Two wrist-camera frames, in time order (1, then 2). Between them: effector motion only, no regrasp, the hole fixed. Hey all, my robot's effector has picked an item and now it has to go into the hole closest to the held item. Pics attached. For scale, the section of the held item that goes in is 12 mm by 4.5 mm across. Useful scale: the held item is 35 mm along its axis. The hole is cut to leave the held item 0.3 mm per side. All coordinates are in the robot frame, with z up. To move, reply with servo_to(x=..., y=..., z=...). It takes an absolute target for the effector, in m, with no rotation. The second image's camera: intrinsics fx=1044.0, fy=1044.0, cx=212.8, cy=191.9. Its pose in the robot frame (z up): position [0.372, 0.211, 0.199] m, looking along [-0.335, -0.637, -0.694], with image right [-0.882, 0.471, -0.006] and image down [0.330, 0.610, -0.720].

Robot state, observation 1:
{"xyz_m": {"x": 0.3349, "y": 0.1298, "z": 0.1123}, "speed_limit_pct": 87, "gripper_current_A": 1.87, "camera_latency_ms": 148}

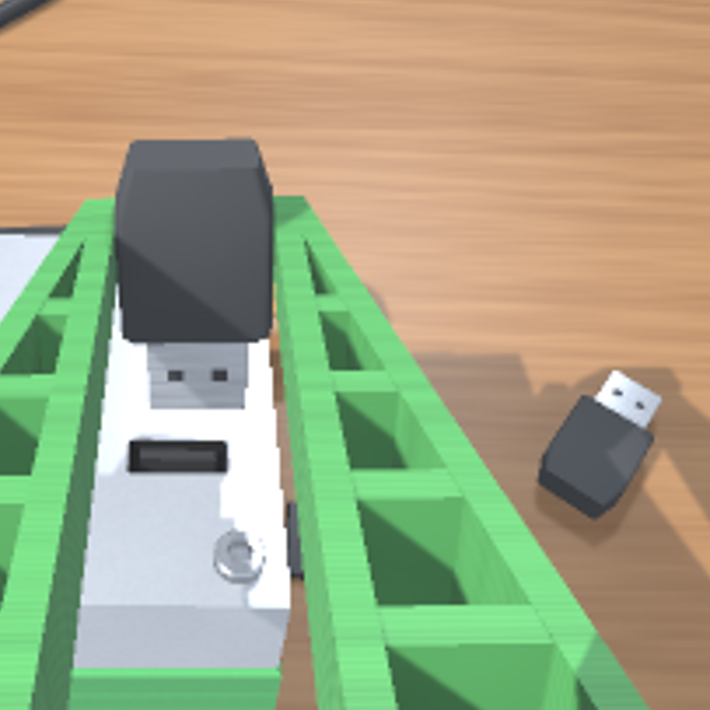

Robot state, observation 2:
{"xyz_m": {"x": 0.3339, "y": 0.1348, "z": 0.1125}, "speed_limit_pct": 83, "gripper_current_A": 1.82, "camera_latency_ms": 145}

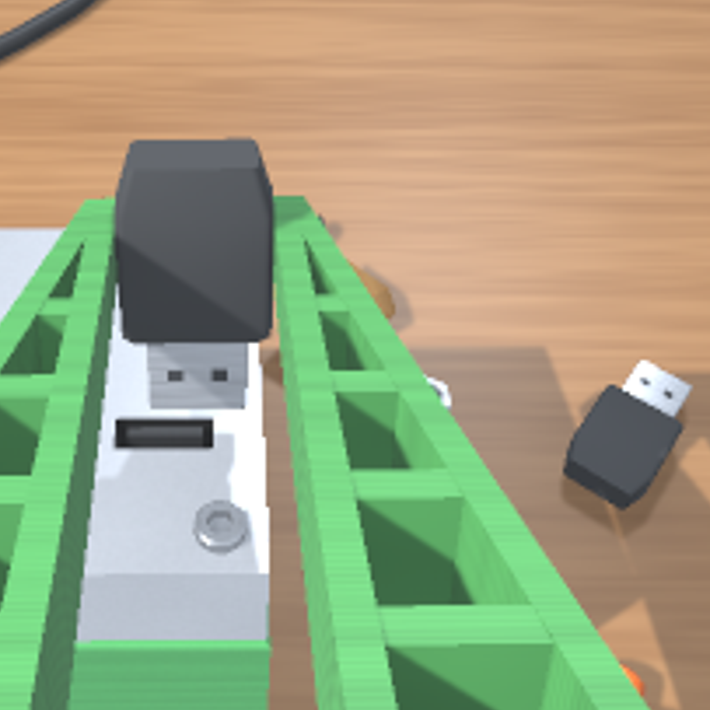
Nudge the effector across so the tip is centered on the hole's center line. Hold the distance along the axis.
servo_to(x=0.3386, y=0.1342, z=0.1126)
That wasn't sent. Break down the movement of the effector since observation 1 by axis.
{"x": -0.0010, "y": 0.0050, "z": 0.0002}
